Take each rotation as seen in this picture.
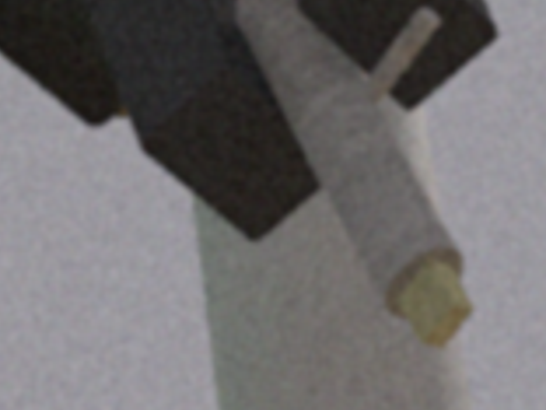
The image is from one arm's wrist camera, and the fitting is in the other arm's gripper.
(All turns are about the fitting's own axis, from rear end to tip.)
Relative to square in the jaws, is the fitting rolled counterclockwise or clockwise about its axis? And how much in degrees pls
Counterclockwise, 16°
